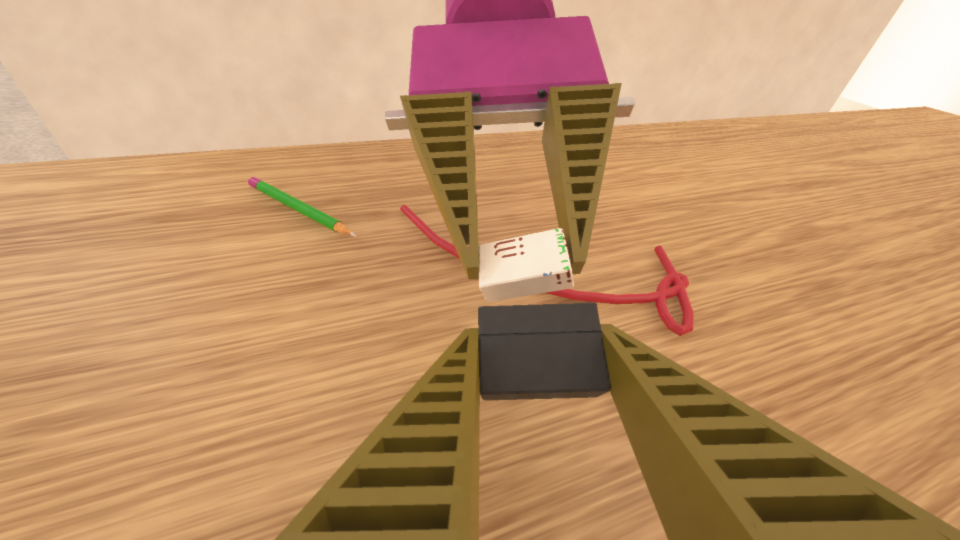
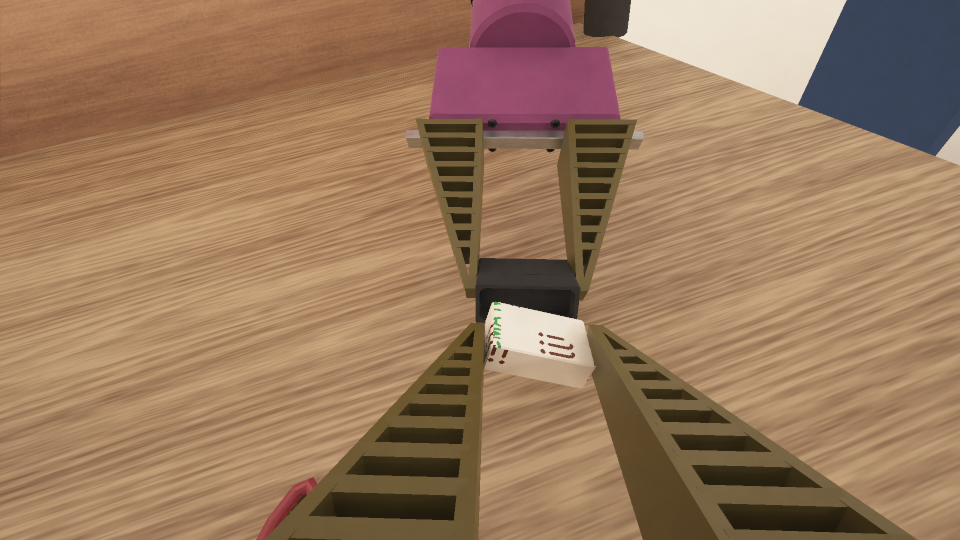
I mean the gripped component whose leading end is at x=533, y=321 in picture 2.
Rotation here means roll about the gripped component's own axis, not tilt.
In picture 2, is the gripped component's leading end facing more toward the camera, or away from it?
away
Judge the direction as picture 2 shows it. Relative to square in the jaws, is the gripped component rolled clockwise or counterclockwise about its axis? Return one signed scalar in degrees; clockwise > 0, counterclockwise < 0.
+14
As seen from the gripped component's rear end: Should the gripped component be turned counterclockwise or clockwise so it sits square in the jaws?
counterclockwise
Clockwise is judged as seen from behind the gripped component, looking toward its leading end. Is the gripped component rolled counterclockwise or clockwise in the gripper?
clockwise
